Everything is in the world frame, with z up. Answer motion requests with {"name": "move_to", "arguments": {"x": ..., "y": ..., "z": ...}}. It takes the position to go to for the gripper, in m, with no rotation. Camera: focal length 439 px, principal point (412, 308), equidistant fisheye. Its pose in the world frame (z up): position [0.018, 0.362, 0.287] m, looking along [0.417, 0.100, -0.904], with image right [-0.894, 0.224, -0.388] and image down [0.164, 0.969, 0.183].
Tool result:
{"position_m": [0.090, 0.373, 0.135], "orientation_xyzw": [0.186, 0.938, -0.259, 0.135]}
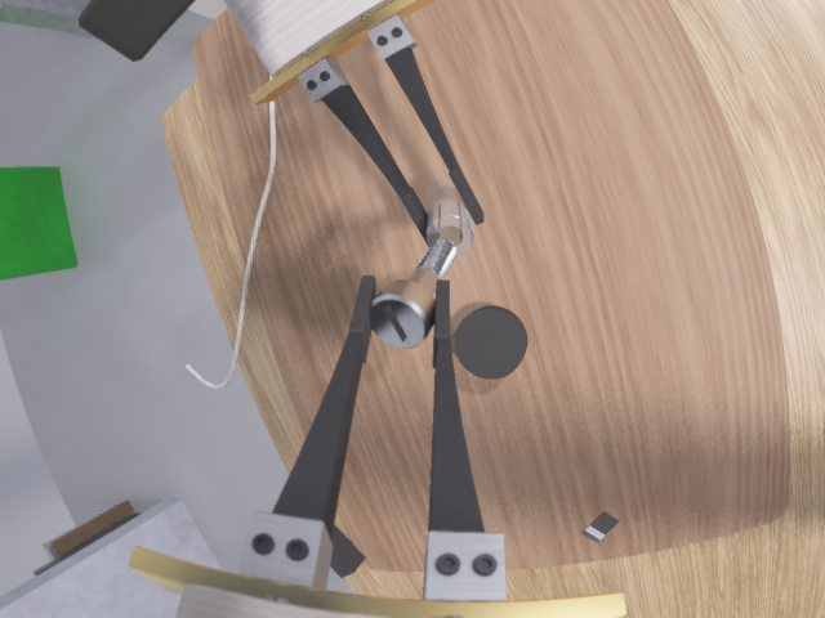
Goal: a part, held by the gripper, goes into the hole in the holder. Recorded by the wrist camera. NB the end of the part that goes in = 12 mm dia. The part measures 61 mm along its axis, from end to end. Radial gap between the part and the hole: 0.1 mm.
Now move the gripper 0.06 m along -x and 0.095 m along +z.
{"name": "move_to", "arguments": {"x": 0.030, "y": 0.373, "z": 0.230}}
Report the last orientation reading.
[0.186, 0.938, -0.259, 0.135]
